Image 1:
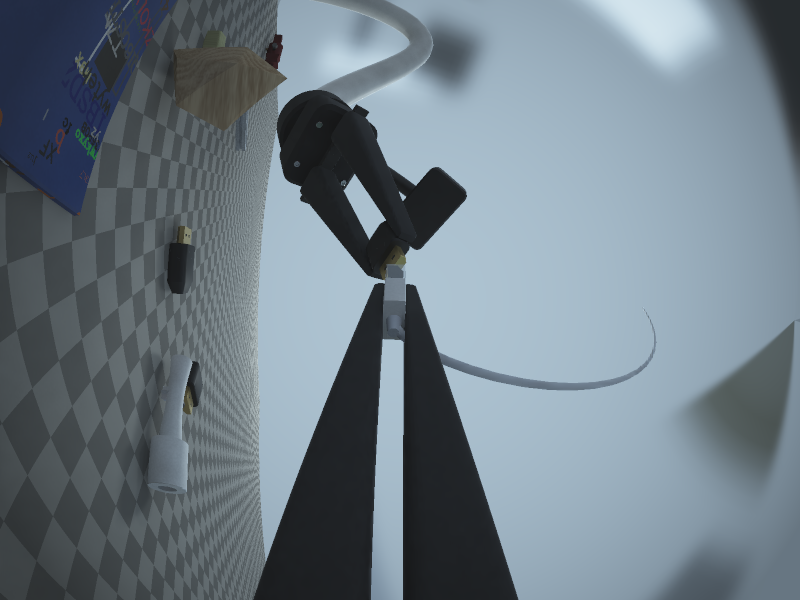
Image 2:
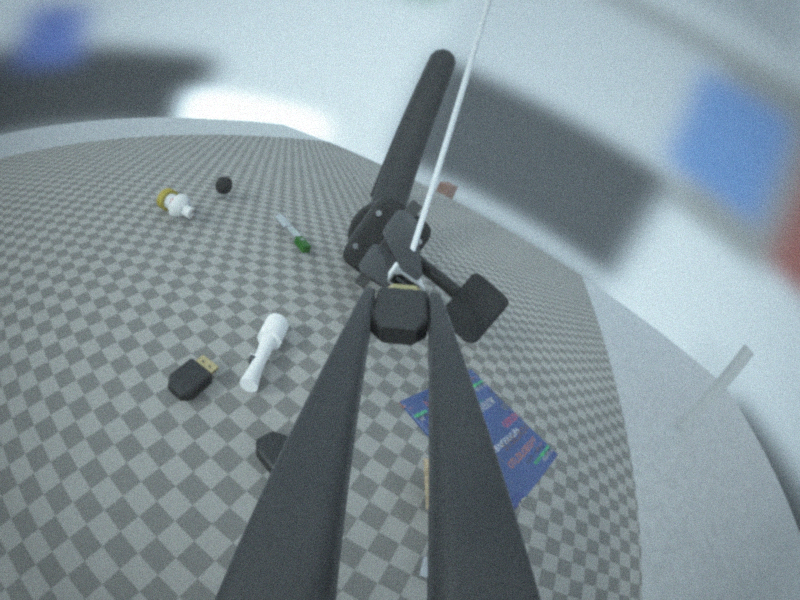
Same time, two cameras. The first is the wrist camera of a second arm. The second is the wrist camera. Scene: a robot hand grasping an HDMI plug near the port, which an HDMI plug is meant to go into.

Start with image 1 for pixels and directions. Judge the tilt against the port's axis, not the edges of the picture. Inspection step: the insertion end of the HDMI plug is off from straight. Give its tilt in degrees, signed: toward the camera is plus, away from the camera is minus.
-4°
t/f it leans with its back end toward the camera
true
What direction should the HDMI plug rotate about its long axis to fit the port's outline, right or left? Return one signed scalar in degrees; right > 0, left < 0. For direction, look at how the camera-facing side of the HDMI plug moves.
-32
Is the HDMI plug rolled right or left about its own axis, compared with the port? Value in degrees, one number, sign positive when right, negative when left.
32
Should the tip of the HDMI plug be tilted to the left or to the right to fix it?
The tip should be tilted to the left.
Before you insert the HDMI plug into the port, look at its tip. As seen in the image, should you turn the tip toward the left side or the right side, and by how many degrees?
The left side, 15 degrees
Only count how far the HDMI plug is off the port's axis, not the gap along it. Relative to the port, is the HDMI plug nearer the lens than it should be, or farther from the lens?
Farther
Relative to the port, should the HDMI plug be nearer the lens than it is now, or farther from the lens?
Nearer
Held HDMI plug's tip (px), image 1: x=396, y=269
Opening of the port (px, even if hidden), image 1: x=395, y=282
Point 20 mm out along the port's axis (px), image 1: x=396, y=259
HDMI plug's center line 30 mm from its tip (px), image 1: x=381, y=237
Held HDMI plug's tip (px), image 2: x=404, y=289
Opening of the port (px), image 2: x=406, y=285
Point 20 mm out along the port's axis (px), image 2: x=408, y=295
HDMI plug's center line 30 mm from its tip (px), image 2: x=398, y=329
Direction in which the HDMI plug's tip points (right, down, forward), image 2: [0.06, -0.48, 0.87]
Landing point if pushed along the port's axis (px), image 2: x=403, y=283
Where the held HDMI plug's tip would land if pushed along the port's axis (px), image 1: x=395, y=286
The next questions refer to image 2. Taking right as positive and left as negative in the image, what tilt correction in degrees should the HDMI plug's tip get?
-5°
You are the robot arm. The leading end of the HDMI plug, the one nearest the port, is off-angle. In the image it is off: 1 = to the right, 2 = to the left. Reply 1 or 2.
1
